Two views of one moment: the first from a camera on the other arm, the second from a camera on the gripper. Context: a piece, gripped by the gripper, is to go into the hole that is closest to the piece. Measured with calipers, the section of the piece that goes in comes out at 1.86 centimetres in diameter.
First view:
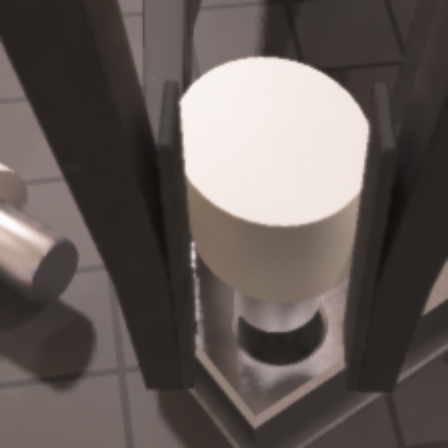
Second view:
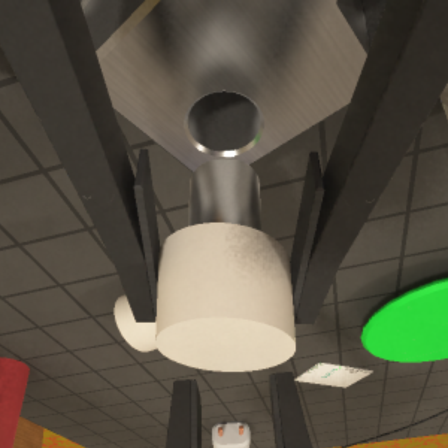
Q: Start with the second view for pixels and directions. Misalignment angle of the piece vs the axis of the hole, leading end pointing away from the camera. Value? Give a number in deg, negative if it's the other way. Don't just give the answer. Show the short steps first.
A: If it were straight, the piece would be seen about 48° from end-on
It's seen about 49° from end-on
Its back end leans 49 - 48 = 1° away from the camera, so its leading end points toward the camera
=> -1
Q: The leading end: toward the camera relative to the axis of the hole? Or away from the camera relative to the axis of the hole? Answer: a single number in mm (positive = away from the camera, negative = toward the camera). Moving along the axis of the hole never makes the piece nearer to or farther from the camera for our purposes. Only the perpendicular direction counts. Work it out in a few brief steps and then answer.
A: The second view: leading end at (224, 182), hole at (224, 126)
The first view: leading end at (277, 295), hole at (280, 324)
Let g be the gap along the axis, d the offset away from the second view's camera, and s the offset to the right in the second view
s ≈ 0.0 mm
In the second view it looks 13.5 mm out along the axis: 0.67 g + 0.74 d = 13.5
In the first view it looks 6.1 mm out along the axis: 0.52 g - 0.85 d - 0.09 s = 6.1
Solving: g = 16.8 mm, d = 3.1 mm
=> 3.1
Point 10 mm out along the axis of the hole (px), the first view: (279, 300)
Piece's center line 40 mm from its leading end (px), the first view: (273, 169)
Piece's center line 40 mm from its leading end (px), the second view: (226, 318)
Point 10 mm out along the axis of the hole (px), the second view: (224, 154)
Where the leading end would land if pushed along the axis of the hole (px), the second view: (224, 135)
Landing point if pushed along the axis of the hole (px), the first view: (279, 336)
